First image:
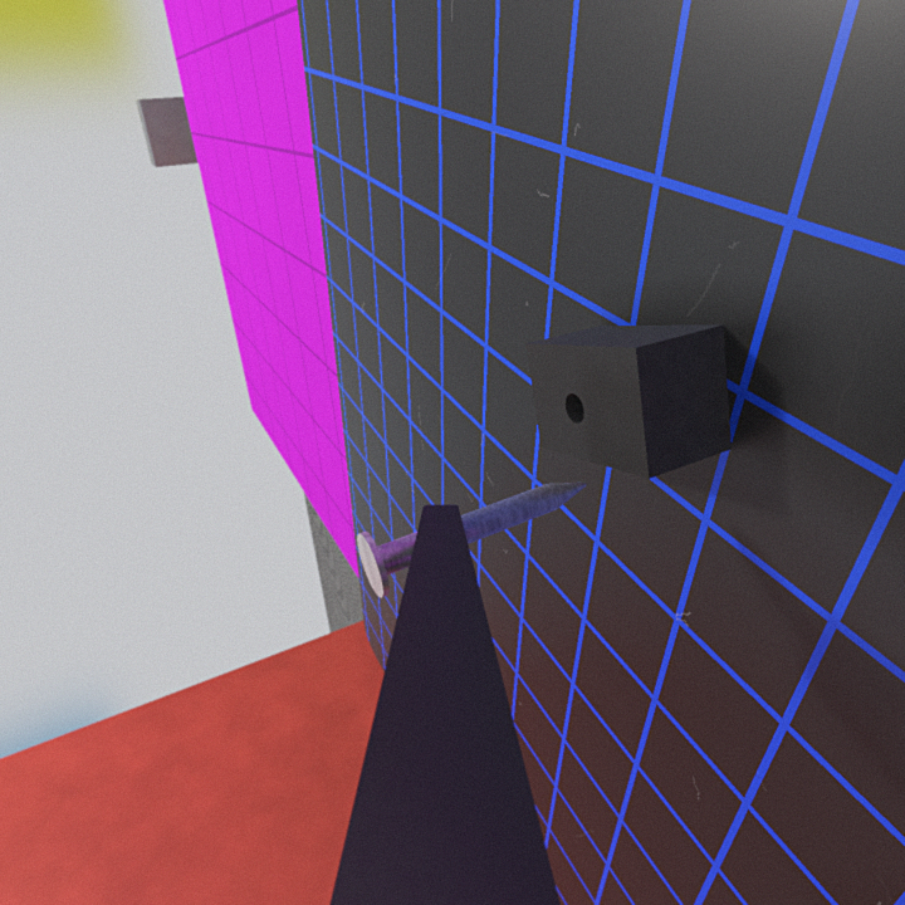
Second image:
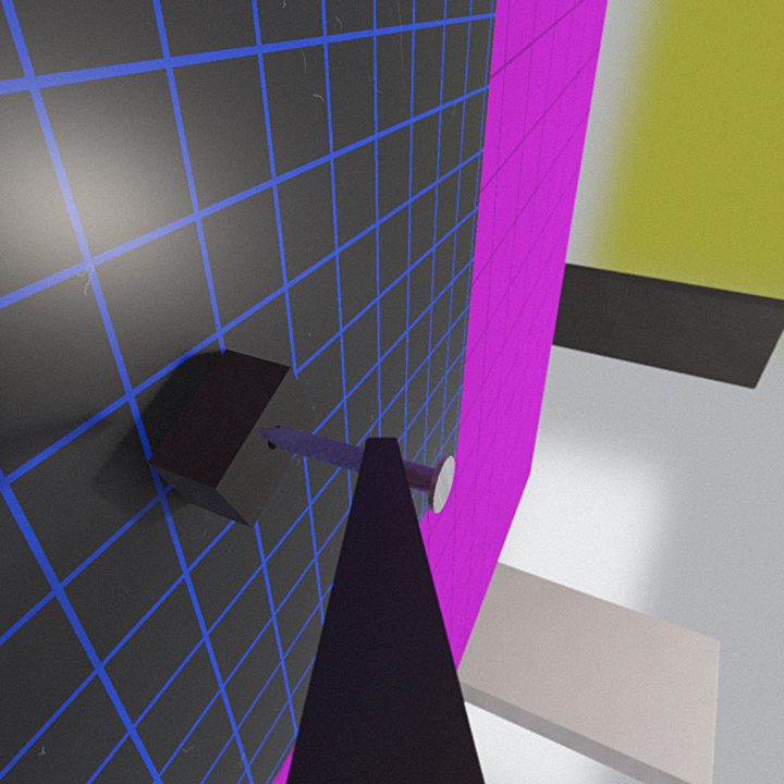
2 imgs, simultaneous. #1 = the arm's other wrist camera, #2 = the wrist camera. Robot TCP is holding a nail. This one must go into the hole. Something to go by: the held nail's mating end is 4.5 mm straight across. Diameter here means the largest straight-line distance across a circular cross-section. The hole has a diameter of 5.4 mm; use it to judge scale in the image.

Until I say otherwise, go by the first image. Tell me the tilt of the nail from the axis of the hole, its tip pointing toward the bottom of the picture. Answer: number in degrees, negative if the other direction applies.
-2
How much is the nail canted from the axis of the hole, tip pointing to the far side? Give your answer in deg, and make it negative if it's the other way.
-1
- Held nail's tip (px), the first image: [585, 483]
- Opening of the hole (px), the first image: [574, 408]
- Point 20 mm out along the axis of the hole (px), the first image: [472, 438]
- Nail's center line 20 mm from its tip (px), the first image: [481, 523]
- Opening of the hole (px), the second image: [275, 437]
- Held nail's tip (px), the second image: [256, 430]
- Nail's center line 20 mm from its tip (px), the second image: [346, 456]
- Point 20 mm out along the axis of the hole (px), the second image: [356, 464]
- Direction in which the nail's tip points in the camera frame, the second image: [-0.91, -0.22, 0.37]
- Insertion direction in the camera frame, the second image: [-0.91, -0.25, 0.35]
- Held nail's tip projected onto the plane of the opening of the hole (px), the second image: [244, 426]
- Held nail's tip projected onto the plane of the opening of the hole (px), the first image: [598, 479]
